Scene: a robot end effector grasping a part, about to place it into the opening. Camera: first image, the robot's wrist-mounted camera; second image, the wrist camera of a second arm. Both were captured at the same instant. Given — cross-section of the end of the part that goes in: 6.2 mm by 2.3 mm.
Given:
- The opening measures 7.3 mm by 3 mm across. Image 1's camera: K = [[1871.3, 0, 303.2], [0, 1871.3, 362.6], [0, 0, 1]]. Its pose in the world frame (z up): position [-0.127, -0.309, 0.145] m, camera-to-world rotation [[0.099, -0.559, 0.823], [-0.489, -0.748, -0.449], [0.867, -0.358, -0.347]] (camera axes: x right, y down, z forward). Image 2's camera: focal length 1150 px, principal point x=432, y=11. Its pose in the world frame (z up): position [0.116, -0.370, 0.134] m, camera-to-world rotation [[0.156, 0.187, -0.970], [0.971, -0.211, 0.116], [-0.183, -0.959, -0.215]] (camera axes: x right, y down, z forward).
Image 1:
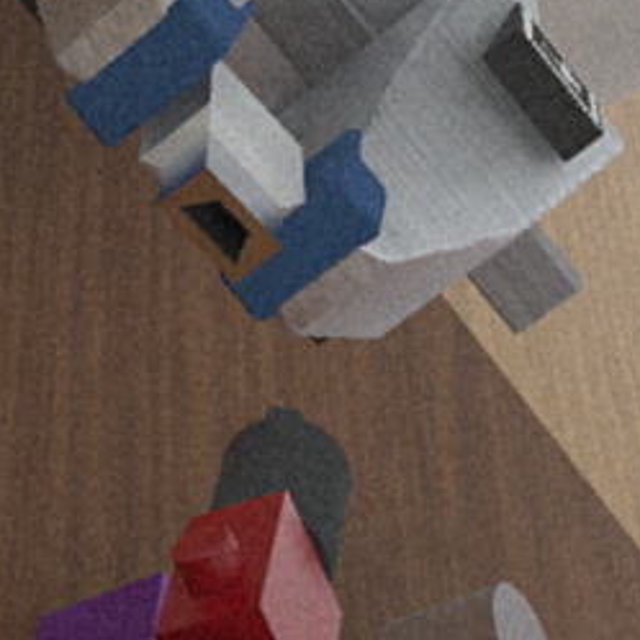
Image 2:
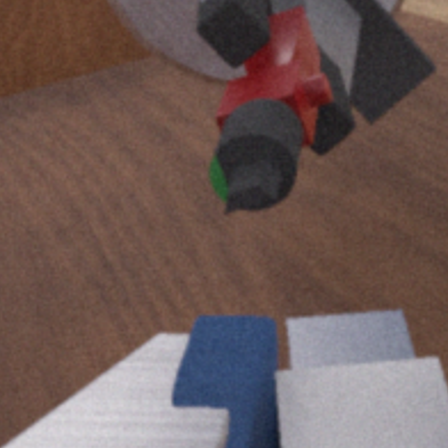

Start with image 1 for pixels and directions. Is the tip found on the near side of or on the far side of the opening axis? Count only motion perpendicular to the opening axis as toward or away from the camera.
Far side

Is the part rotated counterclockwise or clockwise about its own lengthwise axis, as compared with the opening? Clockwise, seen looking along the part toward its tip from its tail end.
Clockwise

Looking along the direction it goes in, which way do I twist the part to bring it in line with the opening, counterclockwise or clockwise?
Twist it 18° counterclockwise.

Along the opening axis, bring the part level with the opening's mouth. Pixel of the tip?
x=291, y=277

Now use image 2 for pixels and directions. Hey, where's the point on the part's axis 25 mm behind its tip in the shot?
x=267, y=117

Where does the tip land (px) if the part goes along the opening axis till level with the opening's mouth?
x=255, y=335

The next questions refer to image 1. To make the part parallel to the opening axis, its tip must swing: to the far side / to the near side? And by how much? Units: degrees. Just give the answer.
Near side, 4 degrees

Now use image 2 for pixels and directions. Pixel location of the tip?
x=246, y=198

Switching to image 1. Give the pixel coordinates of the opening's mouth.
x=220, y=226

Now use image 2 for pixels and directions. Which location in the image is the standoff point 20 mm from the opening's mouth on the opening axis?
x=324, y=234

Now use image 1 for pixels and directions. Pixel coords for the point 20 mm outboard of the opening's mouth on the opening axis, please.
x=216, y=335

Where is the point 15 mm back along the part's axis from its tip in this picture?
x=274, y=529

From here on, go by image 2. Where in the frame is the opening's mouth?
x=344, y=342

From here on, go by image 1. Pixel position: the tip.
x=296, y=432

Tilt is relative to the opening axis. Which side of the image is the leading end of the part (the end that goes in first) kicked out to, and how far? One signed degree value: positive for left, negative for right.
-7°

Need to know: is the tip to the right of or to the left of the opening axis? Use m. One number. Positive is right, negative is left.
+0.0064
